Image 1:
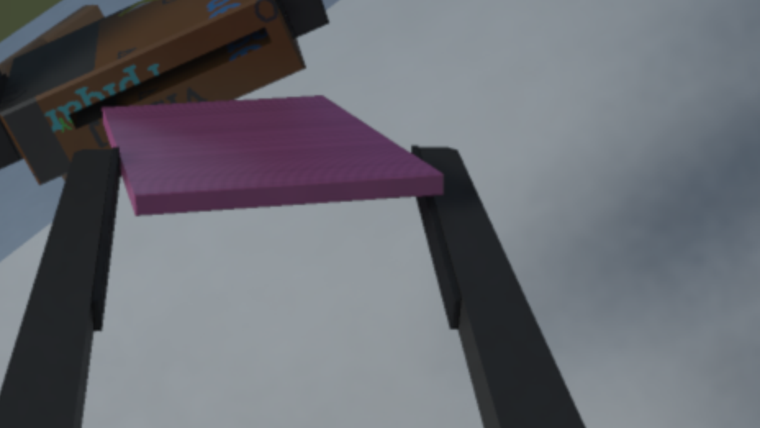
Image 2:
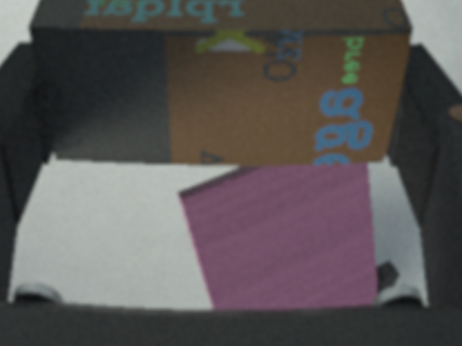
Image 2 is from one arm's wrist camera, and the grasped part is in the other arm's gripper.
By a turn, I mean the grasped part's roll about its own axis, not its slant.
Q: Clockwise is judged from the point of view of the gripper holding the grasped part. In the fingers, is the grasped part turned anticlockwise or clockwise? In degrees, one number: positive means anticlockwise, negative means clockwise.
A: 1.5
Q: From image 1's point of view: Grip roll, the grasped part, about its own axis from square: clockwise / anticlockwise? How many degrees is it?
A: 1.5 degrees anticlockwise
